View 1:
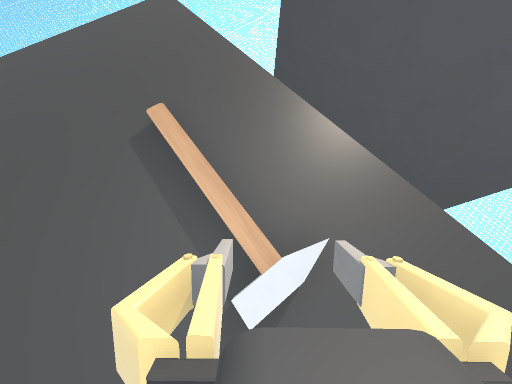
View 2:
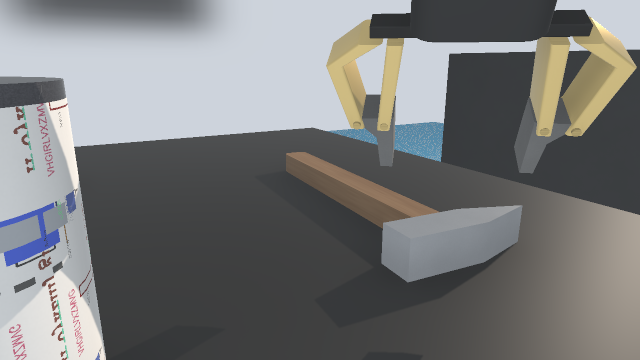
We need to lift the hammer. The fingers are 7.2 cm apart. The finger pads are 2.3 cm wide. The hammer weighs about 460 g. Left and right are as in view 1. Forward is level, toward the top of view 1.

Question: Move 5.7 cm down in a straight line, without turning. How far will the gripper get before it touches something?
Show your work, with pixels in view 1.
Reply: Path of the gripper's tip: (283, 255) to (275, 259)
Height above the table: 5.9 cm to 0.3 cm
After 3.6 cm, a finger hits the hammer at (318, 255).
Answer: About 3.6 cm
